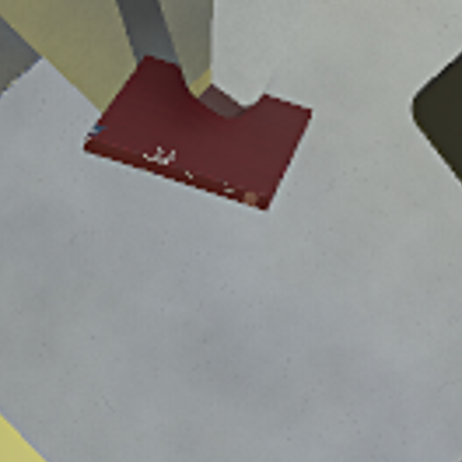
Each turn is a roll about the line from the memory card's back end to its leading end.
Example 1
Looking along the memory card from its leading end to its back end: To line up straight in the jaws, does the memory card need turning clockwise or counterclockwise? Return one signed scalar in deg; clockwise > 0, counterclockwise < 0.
+28
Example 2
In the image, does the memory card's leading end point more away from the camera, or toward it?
toward
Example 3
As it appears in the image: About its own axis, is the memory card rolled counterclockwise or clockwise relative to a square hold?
counterclockwise
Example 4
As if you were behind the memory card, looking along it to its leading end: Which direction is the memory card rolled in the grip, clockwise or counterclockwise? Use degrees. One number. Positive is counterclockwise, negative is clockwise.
-28
